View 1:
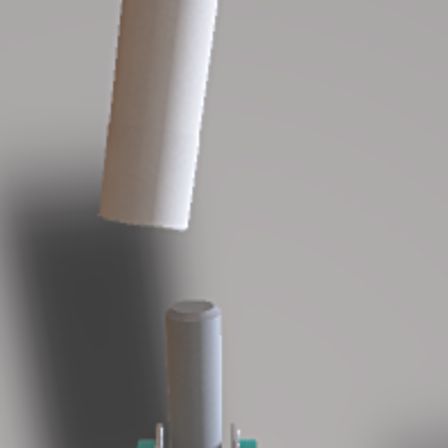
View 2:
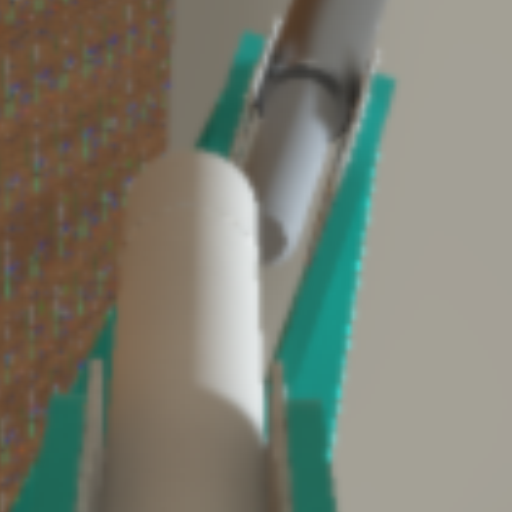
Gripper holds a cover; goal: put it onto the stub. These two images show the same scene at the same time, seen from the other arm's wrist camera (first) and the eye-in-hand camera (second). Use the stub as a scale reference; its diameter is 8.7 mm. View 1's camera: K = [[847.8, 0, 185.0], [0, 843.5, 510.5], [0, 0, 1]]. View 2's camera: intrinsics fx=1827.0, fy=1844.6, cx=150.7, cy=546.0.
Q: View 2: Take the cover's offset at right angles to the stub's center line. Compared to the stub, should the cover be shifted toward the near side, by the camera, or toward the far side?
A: Toward the far side, 7.2 mm.

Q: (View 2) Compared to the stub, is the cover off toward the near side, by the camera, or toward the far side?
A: Toward the near side, 7.2 mm.

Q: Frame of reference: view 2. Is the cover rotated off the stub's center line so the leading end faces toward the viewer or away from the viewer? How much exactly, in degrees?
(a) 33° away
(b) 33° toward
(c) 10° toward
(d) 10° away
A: d

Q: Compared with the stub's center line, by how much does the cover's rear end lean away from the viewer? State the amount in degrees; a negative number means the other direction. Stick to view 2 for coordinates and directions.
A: -10

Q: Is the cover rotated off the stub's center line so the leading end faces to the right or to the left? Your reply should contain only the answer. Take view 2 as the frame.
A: Left

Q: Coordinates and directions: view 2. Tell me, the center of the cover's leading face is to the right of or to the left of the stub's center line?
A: Left

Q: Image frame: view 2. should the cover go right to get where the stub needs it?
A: yes
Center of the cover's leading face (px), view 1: [143, 223]
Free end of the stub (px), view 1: [192, 306]
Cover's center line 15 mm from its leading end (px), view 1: [155, 118]
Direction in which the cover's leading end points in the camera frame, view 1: [-0.14, 0.92, 0.37]
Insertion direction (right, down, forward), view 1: [0.03, 0.86, 0.51]
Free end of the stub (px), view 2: [257, 238]
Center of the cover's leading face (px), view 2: [189, 211]
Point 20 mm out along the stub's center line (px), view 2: [222, 339]
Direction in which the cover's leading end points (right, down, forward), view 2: [0.03, -0.57, 0.82]
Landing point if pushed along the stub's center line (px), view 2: [210, 159]
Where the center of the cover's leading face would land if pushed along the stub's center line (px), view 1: [146, 293]
